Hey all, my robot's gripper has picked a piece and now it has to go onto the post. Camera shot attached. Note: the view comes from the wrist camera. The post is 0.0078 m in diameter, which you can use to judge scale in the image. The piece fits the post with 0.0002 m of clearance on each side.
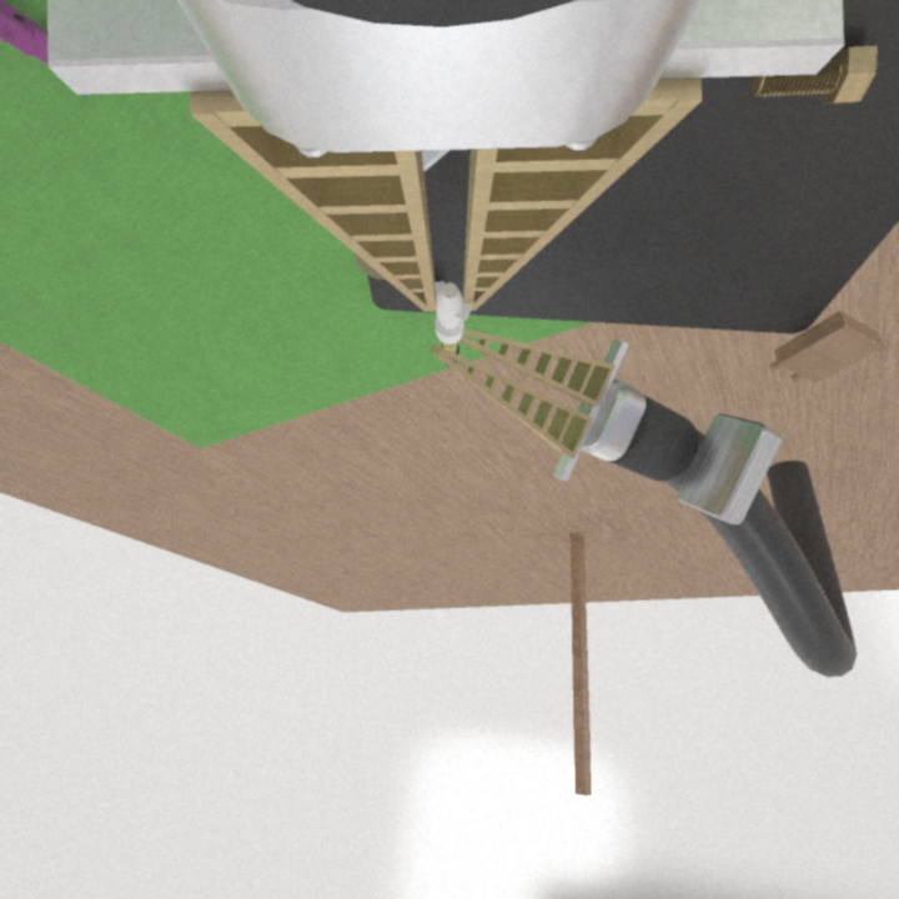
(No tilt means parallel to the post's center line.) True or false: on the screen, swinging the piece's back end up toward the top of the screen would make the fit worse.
True
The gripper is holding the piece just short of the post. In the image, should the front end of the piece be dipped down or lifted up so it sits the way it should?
up
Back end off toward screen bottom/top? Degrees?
Toward screen top, 4.6°
